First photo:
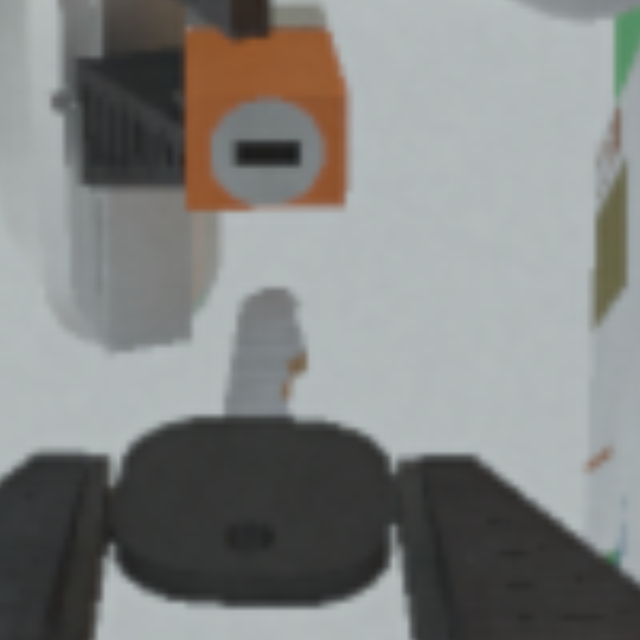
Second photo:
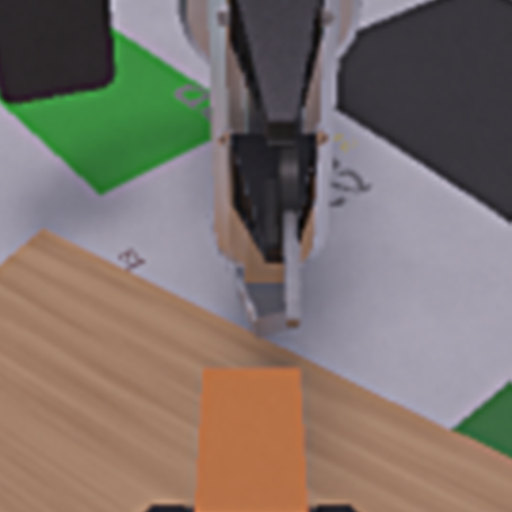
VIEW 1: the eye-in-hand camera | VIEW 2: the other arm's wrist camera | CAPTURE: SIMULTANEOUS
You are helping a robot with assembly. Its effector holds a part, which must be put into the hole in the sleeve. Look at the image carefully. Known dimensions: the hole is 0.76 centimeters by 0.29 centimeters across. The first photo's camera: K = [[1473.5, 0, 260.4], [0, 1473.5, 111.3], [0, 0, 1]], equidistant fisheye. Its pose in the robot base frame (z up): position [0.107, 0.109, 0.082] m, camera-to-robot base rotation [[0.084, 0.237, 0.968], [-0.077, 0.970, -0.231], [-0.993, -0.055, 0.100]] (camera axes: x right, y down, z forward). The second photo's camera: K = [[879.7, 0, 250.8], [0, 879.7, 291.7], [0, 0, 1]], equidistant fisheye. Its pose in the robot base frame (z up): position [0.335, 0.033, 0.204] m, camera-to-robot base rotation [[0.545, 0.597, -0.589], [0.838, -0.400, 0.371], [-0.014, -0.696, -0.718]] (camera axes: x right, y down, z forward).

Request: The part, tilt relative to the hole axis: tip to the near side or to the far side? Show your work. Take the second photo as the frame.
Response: Tip at (293, 322)
30 mm back along its center line: (288, 213)
If it were straight, that would be at (287, 226)
The difference has a component of 12.5 px to the near side
At about 4.31 px/mm, that's 12.5 / 4.31 = 2.9 mm
Its back end leans asin(2.9 / 30) = 6° that way, so its tip points to the far side
Answer: far side

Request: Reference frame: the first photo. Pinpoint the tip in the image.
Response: (276, 297)

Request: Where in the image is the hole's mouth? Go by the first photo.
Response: (266, 153)

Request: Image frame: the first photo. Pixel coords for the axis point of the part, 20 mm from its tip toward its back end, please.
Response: (265, 398)

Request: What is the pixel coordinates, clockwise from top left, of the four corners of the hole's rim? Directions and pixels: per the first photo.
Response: (233, 141), (300, 140), (300, 164), (233, 165)

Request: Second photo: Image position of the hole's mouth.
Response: (251, 414)

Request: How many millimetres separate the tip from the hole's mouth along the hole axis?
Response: 22.0 mm

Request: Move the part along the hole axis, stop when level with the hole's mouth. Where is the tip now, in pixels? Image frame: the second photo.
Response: (299, 414)

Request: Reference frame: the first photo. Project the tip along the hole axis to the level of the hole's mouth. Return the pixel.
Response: (267, 211)

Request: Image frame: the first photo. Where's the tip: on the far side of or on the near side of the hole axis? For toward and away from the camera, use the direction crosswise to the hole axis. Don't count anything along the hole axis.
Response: far side

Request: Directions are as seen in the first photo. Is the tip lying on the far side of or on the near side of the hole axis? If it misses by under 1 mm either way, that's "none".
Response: far side
